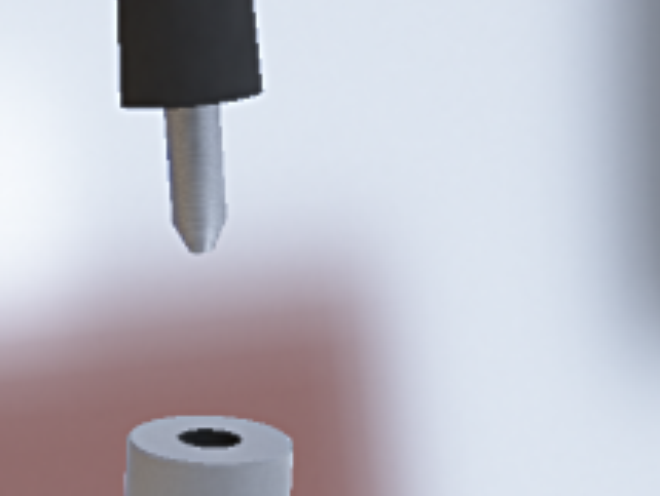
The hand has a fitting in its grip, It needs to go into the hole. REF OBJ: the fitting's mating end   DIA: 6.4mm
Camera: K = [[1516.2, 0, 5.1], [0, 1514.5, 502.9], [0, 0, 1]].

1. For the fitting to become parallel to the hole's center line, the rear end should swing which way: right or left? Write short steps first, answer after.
Tip at [201, 250]
20 mm back along its center line: [189, 76]
If it were straight, that would be at [209, 75]
The difference has a component of 20.0 px left
At about 8.87 px/mm, that's 20.0 / 8.87 = 2.3 mm
Its rear end leans asin(2.3 / 20) = 7° that way, so its tip points right
=> Right

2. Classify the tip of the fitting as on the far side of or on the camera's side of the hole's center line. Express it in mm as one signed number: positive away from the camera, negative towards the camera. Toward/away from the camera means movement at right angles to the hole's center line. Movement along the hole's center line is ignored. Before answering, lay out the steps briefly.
Tip at [201, 250], hole at [209, 438]
Gap along the axis ≈ 21.4 mm
Pushed straight in, it lands at [192, 424]
Its miss has a component of 13.2 px away from the camera
Scale that way ≈ 2.43 px/mm
Offset = 13.2 / 2.43 = 5.4 mm
=> 5.4

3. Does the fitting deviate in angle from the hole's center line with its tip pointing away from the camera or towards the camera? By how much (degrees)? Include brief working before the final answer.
If it were straight, the fitting would be seen about 80° from end-on
It's seen about 78° from end-on
Its rear end leans 80 - 78 = 2° towards the camera, so its tip points away from the camera
=> 2 degrees away

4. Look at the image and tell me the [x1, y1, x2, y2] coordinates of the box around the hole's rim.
[179, 429, 240, 447]

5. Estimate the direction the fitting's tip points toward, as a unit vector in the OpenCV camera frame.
[0.11, 0.93, 0.36]

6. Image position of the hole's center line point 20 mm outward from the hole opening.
[218, 272]
